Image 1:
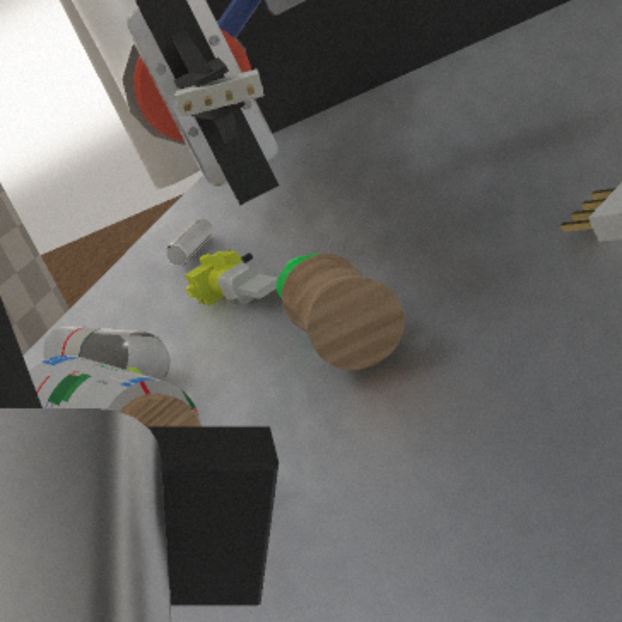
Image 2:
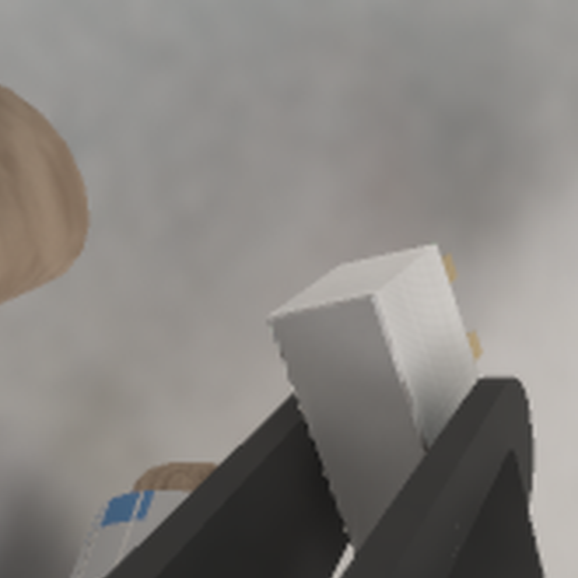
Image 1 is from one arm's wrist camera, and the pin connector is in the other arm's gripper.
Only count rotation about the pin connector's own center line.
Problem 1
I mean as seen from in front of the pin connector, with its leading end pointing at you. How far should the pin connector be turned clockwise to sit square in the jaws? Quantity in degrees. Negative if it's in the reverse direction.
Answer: -12

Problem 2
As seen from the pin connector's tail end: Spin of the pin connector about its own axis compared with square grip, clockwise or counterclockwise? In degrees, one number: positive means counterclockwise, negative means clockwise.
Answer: +12

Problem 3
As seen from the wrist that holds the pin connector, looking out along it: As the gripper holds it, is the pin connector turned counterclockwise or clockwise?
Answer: Counterclockwise
